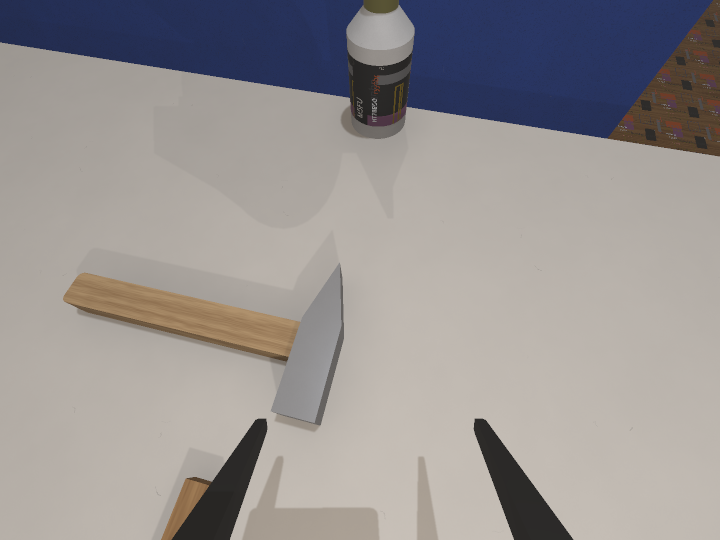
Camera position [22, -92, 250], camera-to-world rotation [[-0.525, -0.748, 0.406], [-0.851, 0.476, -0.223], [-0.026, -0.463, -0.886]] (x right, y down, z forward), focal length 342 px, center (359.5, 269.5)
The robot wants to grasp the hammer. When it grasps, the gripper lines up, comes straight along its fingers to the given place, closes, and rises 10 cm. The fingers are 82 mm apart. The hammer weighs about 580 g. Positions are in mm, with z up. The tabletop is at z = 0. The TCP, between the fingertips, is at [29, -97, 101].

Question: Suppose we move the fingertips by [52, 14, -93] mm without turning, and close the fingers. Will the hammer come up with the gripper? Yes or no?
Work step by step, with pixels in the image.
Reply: Open fingertips: [254, 374] and [372, 374]
Their height above the table: 8 mm
Way in: clear.
The fingers overlap it by 31 mm from their tips.
Width at the pads: 33 mm
Once gripped, the pads press on it head-on.
Weight: about 580 g
Center of mass: [302, 348]
The pads can hold that.
Answer: Yes
